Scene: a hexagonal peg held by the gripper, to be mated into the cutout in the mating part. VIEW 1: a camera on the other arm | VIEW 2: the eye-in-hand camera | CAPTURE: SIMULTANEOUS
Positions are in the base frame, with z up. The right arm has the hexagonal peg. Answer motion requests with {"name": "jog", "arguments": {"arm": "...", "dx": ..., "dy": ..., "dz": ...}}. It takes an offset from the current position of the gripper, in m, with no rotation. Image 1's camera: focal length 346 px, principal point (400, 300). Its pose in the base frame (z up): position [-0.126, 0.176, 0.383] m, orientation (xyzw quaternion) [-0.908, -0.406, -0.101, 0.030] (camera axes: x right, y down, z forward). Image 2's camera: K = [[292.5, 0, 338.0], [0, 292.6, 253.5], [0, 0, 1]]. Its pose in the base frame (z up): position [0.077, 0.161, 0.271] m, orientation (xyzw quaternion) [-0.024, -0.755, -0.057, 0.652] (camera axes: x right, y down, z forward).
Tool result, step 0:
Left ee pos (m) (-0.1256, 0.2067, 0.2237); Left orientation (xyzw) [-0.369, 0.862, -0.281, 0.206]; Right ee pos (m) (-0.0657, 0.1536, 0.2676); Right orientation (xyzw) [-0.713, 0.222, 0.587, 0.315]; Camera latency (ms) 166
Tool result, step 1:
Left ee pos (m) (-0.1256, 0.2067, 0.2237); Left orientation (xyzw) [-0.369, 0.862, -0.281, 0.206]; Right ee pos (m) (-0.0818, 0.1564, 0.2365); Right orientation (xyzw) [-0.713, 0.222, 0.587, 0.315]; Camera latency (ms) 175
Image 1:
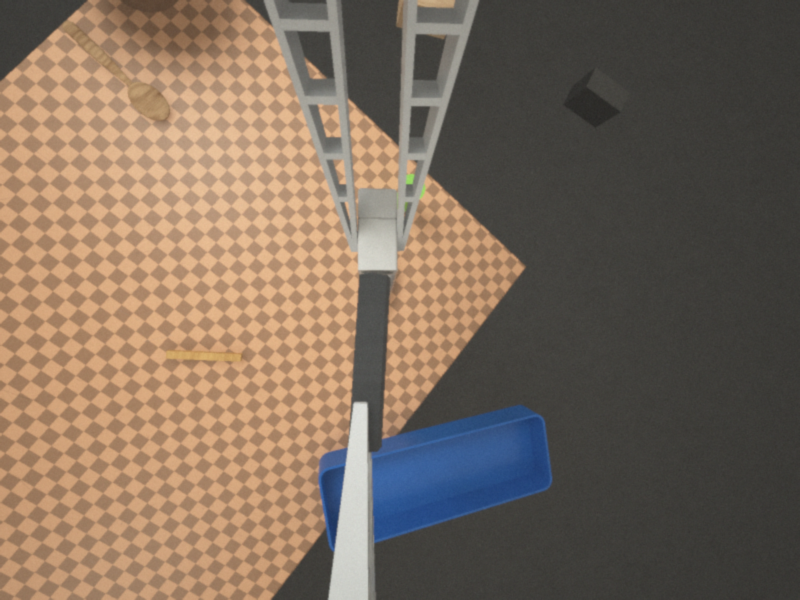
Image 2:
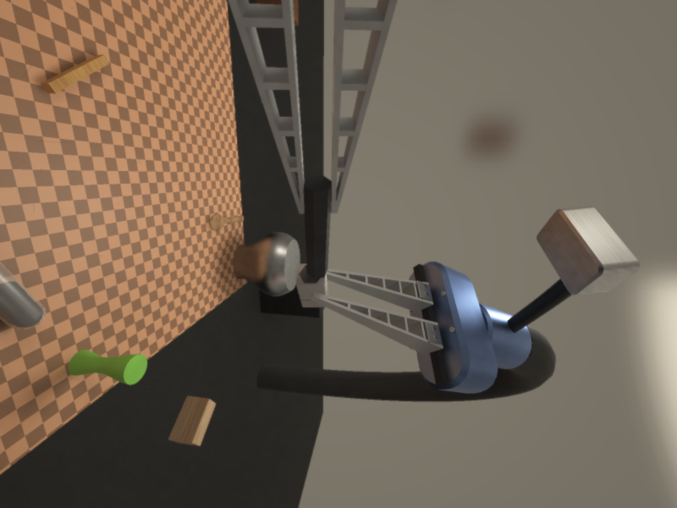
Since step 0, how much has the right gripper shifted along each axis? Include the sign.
(-0.0161, 0.0028, -0.0311)
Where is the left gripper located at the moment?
(-0.1256, 0.2067, 0.2237)
